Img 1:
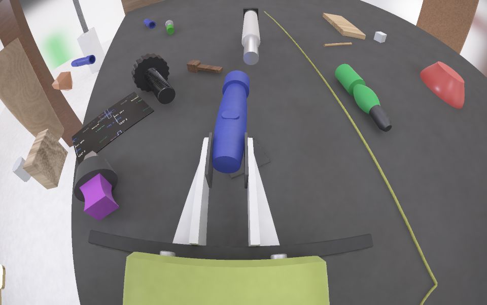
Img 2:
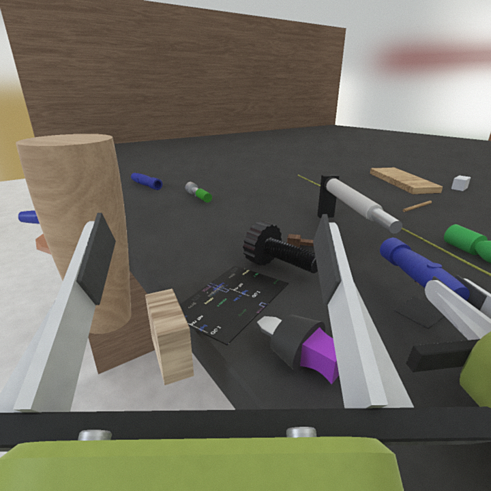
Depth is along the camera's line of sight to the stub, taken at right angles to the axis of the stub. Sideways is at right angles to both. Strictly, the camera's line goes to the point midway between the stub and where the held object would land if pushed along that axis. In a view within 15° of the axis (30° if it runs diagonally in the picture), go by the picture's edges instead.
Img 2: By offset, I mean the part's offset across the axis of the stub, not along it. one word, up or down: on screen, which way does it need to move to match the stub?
up

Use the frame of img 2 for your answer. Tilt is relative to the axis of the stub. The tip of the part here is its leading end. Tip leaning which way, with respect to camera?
Away from the camera.

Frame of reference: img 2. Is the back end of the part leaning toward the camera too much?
Yes

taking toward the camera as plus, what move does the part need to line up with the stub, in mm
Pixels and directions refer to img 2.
-1 mm

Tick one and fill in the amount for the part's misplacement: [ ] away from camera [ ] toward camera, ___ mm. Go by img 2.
Toward camera, 1 mm

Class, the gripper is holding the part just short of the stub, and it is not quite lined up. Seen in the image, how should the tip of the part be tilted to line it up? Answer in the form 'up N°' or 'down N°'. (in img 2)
up 2°
